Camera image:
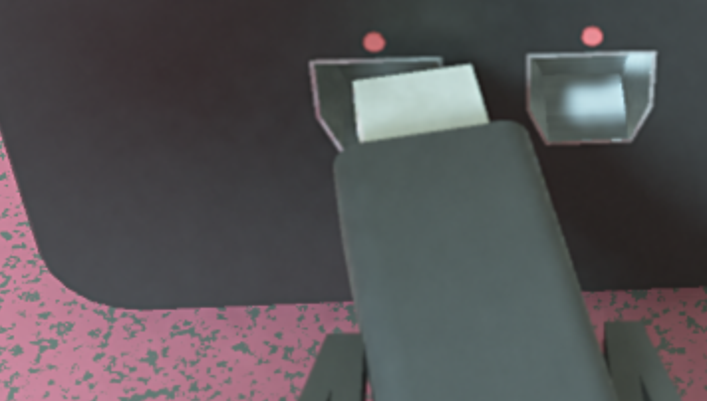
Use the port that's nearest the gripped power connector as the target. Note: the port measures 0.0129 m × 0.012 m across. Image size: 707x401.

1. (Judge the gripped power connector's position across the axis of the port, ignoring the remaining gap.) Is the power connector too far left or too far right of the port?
right

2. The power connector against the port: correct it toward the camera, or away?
away

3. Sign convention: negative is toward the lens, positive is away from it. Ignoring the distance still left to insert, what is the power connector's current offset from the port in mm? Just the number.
-1.8

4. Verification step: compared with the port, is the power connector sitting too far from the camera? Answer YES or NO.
NO

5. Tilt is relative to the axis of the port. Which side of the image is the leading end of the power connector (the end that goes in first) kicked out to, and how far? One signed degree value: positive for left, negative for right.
10°

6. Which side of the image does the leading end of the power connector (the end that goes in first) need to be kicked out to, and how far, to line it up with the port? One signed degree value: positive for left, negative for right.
-10°

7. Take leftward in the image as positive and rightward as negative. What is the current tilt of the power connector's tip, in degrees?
10°
